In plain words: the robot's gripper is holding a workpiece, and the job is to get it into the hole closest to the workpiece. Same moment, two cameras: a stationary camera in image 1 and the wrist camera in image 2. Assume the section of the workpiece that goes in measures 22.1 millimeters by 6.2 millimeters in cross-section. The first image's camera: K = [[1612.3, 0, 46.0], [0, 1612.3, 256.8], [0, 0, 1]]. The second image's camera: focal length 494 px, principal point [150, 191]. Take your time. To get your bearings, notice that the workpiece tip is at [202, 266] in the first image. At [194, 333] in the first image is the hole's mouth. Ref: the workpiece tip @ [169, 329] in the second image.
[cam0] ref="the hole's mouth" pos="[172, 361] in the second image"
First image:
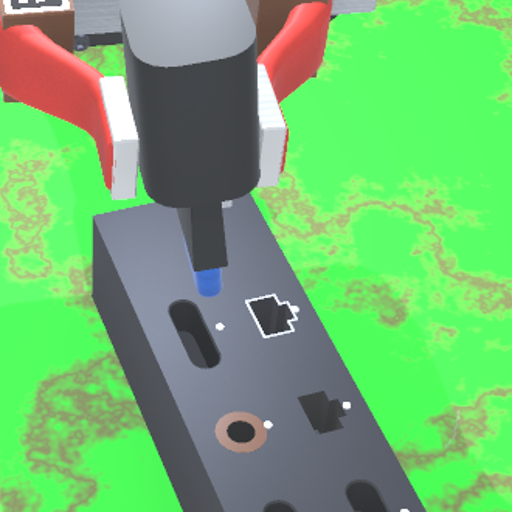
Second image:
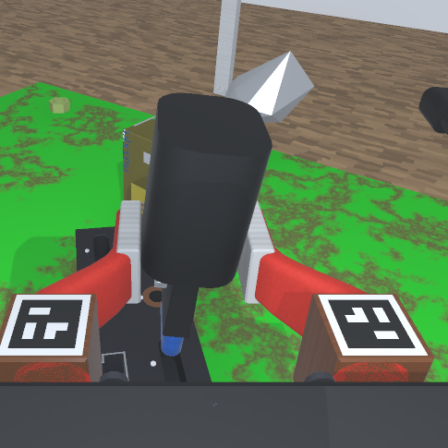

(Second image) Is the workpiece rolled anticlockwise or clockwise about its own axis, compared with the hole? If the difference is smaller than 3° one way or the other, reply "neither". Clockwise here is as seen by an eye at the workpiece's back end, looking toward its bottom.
Clockwise
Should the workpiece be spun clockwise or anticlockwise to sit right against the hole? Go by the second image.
anticlockwise
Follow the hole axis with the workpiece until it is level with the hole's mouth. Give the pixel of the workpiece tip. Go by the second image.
[167, 369]
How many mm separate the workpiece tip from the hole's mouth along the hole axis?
20 mm
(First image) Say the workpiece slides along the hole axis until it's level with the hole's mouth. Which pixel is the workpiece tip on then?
[198, 322]
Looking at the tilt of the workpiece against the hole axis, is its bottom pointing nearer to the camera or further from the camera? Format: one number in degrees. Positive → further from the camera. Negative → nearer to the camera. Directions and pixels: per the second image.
1
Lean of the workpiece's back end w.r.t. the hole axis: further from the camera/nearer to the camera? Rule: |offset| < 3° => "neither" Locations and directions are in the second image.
neither
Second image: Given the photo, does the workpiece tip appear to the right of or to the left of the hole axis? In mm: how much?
1 mm left
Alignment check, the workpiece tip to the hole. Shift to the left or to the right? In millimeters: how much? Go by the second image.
1 mm right
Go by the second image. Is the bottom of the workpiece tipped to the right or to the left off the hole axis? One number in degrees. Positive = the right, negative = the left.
-6
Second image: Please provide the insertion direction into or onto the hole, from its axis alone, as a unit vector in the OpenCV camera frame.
[-0.02, 0.84, 0.53]
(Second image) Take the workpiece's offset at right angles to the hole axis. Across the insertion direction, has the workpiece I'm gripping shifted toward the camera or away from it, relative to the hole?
It has shifted toward the camera.
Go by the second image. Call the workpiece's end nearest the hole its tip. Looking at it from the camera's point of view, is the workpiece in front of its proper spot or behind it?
front
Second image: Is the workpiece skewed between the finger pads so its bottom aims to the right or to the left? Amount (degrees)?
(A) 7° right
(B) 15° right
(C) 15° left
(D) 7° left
D
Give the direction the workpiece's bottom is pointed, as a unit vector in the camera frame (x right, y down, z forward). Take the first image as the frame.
[0.11, 0.71, 0.70]
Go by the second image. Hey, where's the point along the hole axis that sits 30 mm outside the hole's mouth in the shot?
[176, 299]
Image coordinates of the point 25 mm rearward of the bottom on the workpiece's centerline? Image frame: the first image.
[197, 190]
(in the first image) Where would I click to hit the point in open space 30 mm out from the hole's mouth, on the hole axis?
[200, 248]
